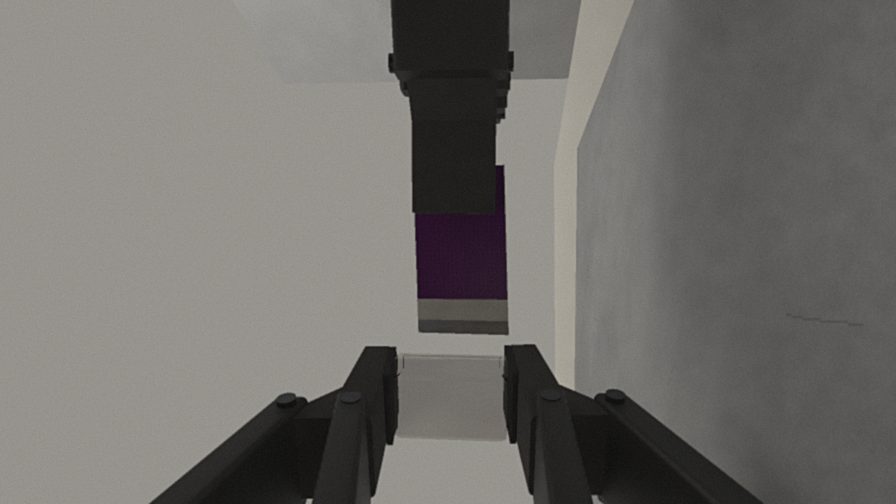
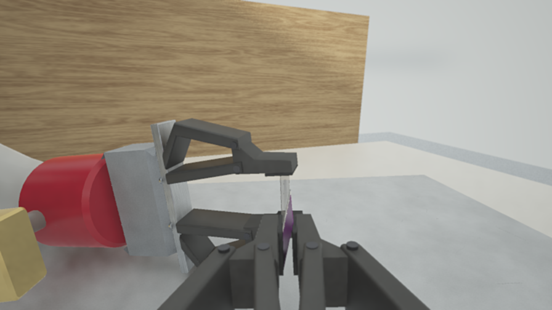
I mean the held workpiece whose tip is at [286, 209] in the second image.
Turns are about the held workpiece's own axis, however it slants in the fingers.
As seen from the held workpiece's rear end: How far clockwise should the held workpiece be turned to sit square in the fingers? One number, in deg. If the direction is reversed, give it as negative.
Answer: -12

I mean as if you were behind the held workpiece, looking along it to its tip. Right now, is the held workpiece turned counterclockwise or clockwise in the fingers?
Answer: Clockwise

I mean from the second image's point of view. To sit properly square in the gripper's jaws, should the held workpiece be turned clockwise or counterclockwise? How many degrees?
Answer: Counterclockwise, 12 degrees
